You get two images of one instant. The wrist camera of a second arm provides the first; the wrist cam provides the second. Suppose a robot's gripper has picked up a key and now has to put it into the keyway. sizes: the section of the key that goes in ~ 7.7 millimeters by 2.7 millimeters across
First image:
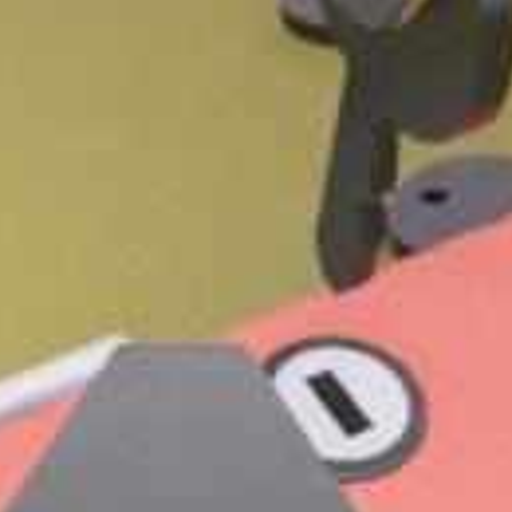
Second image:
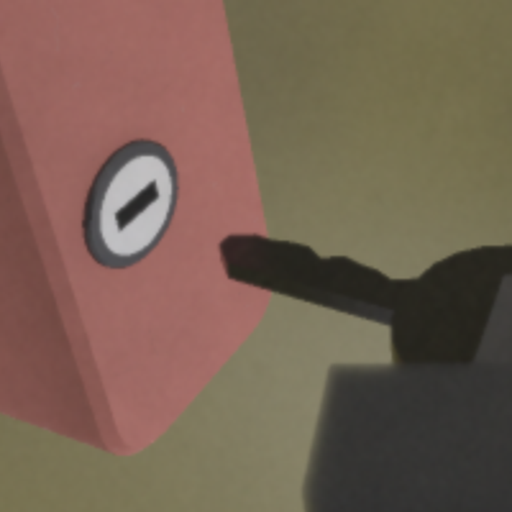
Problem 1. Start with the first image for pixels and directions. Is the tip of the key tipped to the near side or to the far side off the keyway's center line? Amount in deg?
far side, 1.3 deg
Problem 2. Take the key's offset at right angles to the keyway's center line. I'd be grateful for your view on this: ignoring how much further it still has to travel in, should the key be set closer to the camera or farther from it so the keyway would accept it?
closer
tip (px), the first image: (342, 283)
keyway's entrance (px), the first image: (338, 403)
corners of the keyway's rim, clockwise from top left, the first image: (302, 379), (329, 368), (375, 427), (348, 439)
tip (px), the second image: (225, 247)
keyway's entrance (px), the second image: (137, 205)
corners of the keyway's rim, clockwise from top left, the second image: (113, 213), (154, 178), (159, 196), (119, 232)
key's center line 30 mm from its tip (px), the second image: (433, 307)
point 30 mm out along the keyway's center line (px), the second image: (329, 258)
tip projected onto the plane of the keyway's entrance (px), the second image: (126, 219)
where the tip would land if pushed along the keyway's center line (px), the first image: (319, 388)
